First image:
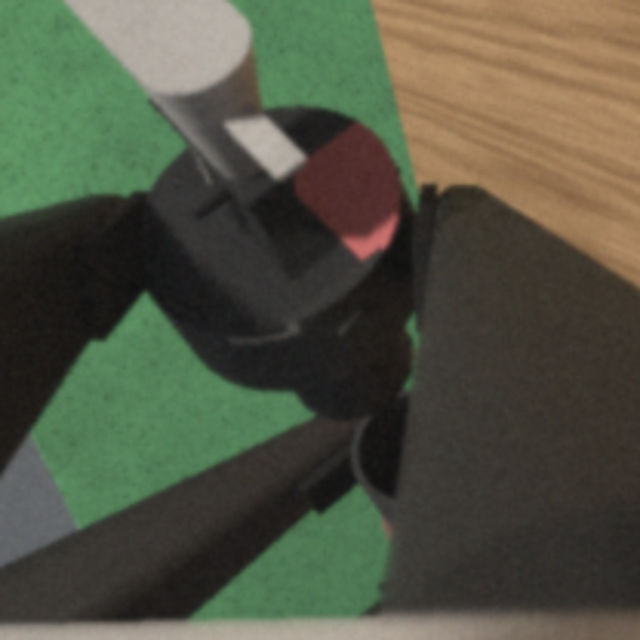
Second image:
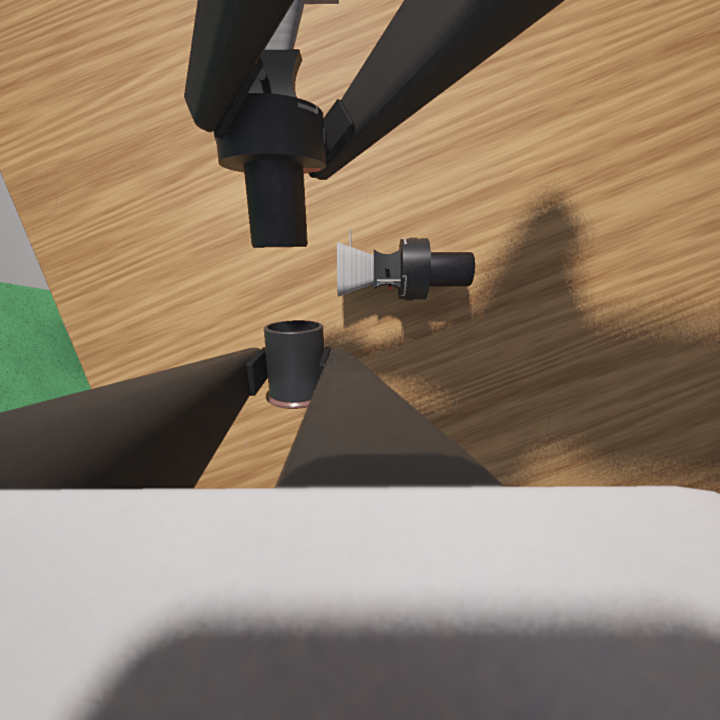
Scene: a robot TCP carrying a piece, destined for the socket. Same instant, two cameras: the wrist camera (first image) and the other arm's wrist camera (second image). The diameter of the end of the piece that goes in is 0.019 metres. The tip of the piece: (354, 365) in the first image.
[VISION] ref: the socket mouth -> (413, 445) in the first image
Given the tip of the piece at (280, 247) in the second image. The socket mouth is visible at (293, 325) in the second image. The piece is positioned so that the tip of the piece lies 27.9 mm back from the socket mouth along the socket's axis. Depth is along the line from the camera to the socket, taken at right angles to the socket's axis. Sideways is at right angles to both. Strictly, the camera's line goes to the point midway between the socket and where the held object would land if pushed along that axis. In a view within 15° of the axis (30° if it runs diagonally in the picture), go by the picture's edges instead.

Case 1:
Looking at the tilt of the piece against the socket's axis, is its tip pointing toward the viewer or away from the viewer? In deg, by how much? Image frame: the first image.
1° toward
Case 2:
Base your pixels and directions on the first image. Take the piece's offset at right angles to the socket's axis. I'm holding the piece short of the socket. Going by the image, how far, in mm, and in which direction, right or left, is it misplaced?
1.7 mm, left
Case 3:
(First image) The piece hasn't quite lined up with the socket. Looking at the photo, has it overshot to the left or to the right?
It has overshot to the left.
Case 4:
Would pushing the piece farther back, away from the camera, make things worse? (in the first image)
Yes
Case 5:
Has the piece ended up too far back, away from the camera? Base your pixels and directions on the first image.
Yes
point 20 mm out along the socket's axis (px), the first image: (384, 394)
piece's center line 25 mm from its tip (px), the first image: (302, 276)
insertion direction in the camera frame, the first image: [0.18, 0.54, 0.82]
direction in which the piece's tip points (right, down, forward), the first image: [0.19, 0.55, 0.81]
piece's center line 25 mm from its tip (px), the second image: (273, 166)
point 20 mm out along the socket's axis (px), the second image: (290, 270)
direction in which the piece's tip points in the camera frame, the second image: [0.02, 0.95, 0.30]
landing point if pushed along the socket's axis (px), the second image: (285, 326)
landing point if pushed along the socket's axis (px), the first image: (397, 439)
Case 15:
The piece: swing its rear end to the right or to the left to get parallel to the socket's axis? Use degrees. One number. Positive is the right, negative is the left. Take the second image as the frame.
1
